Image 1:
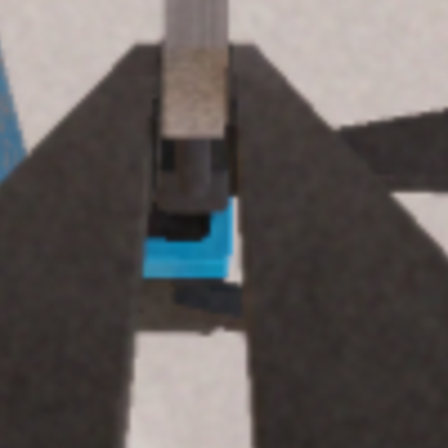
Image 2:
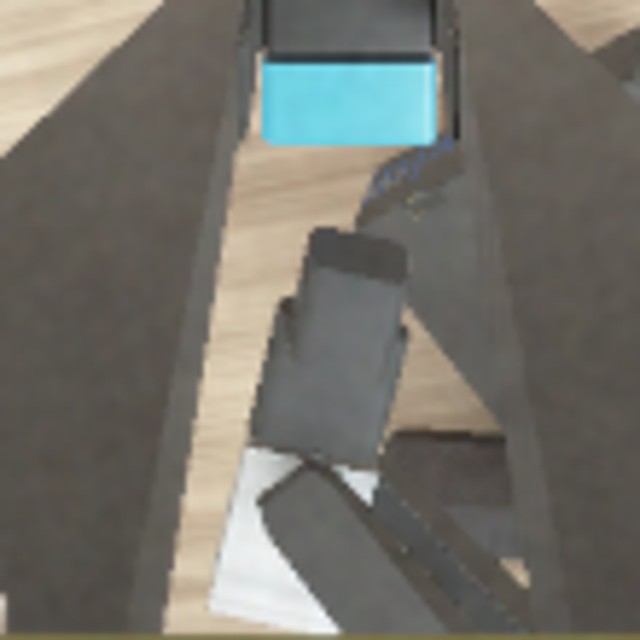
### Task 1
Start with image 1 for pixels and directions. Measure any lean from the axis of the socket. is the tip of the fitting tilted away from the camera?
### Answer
no

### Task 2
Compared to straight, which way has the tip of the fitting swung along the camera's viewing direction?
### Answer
Toward the camera

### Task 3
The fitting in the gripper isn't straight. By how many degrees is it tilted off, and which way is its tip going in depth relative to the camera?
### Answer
13°, tip toward the camera

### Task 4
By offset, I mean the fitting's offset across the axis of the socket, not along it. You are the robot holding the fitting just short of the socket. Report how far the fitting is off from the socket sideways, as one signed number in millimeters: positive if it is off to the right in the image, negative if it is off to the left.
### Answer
+2.1 mm

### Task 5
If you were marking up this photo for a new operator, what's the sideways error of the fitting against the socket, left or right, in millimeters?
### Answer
Right, 2.1 mm

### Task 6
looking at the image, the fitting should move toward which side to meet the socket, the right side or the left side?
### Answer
the left side

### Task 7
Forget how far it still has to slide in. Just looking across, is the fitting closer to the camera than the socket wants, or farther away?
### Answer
closer

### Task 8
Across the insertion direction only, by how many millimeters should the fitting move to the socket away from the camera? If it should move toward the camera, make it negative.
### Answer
+0.9 mm

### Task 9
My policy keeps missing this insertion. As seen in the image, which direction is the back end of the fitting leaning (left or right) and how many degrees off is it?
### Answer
Left, 3 degrees

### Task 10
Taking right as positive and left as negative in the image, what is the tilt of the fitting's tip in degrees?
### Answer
3°

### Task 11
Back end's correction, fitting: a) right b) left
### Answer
a
